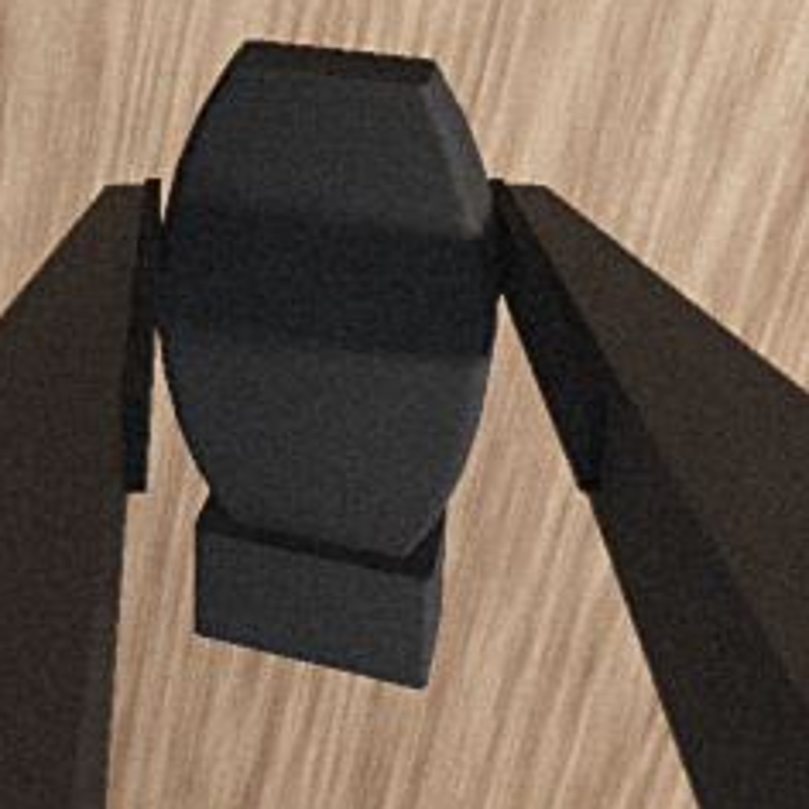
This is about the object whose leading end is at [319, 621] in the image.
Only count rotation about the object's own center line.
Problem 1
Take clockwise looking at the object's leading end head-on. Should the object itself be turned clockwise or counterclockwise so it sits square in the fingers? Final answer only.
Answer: Clockwise

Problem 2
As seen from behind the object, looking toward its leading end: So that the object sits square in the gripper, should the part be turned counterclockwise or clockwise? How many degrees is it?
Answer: Counterclockwise, 17.6 degrees
